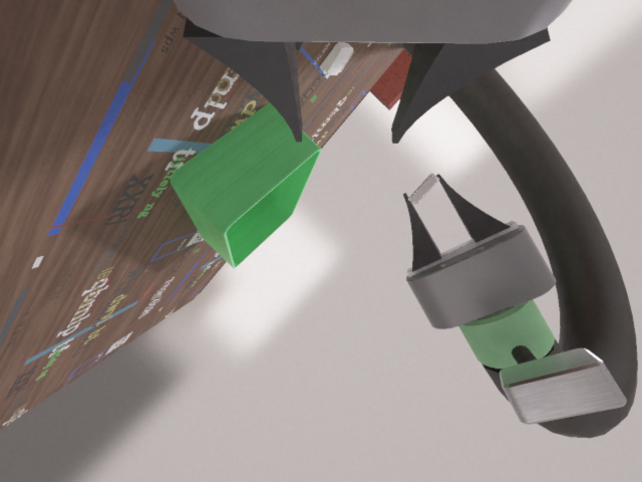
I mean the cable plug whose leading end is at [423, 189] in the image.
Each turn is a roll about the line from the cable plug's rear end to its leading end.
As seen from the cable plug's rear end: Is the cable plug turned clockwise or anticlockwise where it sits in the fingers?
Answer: clockwise
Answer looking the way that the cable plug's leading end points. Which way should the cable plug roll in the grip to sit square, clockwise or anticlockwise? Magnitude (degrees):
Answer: 19° anticlockwise
